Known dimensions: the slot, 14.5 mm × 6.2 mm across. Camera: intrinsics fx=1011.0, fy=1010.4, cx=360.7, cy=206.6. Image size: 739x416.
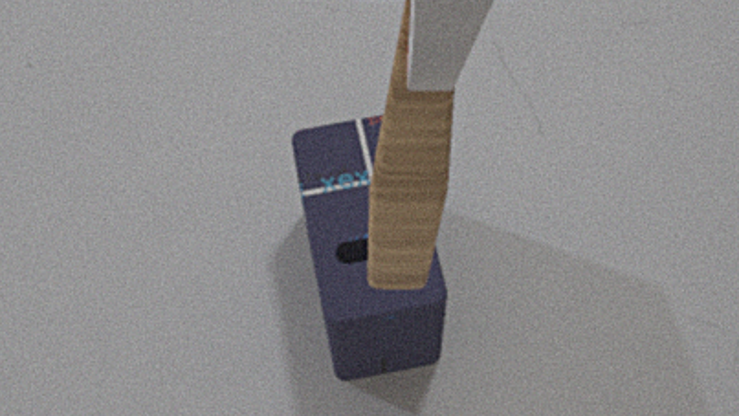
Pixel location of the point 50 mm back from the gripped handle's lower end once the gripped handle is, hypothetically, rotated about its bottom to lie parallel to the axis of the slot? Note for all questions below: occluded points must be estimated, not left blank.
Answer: (396, 170)
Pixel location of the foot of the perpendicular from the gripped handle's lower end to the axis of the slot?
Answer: (363, 228)
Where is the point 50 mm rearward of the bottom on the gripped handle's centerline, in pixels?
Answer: (406, 210)
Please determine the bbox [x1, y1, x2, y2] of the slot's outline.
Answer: [335, 235, 393, 264]
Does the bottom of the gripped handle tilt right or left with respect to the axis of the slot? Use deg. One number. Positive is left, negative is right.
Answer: +2
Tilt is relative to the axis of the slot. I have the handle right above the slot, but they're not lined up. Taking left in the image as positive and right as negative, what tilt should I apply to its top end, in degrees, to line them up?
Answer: 2°
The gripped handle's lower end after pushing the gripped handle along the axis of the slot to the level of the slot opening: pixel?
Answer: (396, 302)
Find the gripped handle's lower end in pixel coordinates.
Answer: (396, 282)
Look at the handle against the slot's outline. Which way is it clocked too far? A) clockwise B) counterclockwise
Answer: A
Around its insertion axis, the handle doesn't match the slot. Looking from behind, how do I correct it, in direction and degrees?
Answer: Counter-clockwise by 11°
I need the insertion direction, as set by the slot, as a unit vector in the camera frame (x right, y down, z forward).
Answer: [0.03, 0.48, 0.88]
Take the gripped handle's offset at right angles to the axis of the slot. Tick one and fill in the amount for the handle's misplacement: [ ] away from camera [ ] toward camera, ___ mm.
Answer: Toward camera, 14 mm
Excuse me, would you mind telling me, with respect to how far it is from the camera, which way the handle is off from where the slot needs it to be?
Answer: Too near the camera
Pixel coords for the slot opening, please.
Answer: (364, 249)
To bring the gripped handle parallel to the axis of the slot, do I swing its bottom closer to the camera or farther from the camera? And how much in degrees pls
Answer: closer, 9 degrees
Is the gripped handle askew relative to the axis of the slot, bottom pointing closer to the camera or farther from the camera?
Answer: farther
